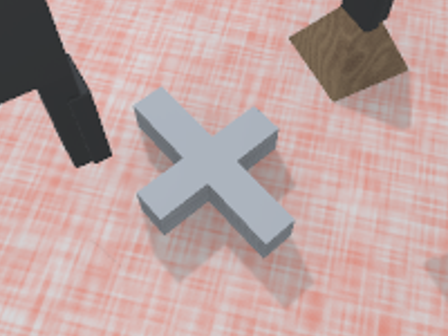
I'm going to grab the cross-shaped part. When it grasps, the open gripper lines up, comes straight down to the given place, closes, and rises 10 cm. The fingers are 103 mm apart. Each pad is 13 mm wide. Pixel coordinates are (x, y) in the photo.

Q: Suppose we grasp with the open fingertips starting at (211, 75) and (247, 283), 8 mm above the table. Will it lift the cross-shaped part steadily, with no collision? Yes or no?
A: Yes
